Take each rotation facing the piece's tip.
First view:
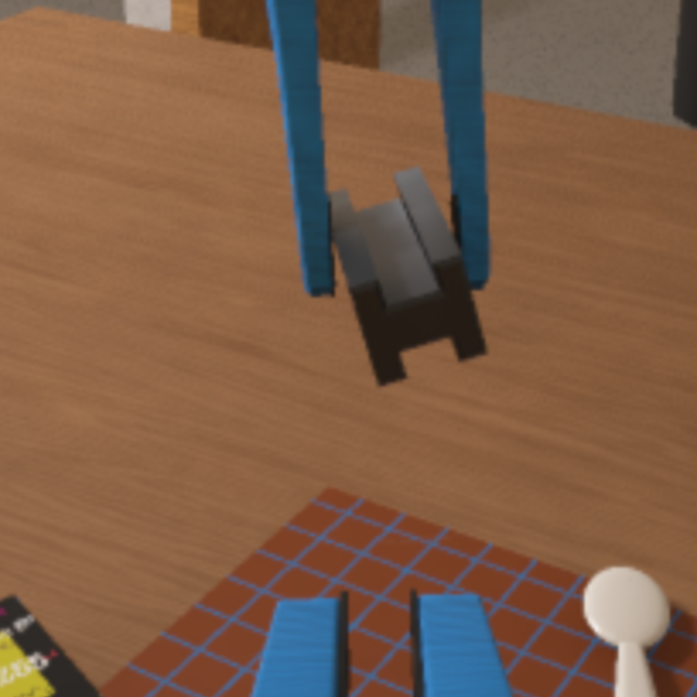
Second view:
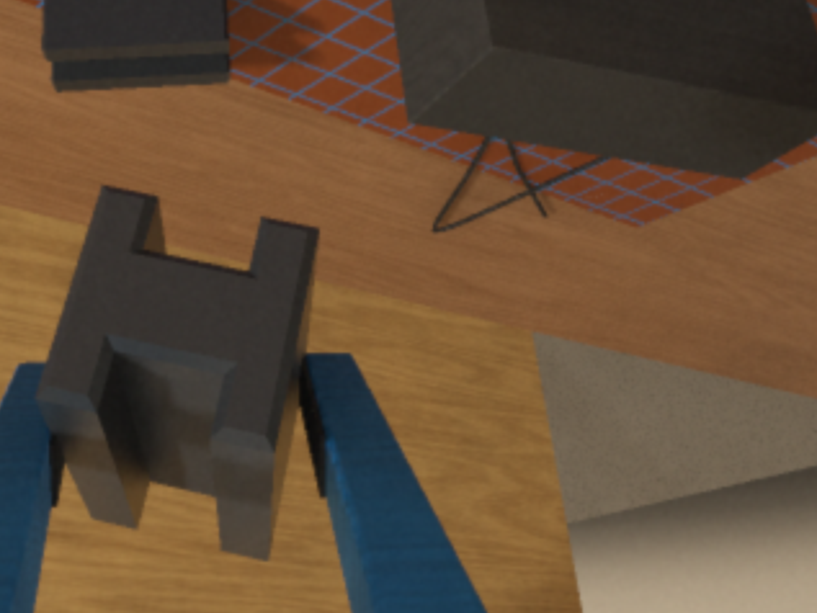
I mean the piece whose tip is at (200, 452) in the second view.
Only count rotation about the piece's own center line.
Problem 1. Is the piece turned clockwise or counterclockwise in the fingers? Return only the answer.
Counterclockwise
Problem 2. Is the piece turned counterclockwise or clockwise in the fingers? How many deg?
15° counterclockwise
